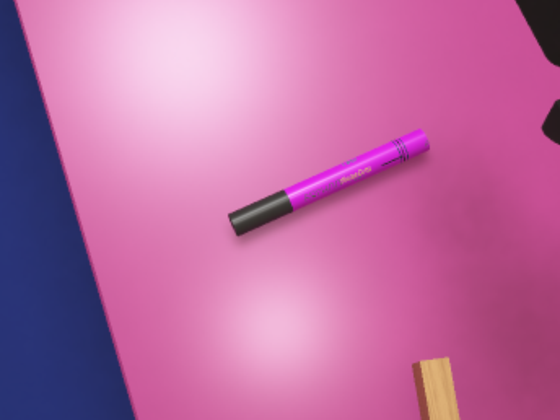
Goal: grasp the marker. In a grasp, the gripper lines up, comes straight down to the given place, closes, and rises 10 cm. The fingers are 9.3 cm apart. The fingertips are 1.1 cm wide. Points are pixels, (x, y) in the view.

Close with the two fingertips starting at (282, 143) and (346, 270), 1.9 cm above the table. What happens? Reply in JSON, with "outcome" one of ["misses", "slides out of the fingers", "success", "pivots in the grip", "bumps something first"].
{"outcome": "misses"}
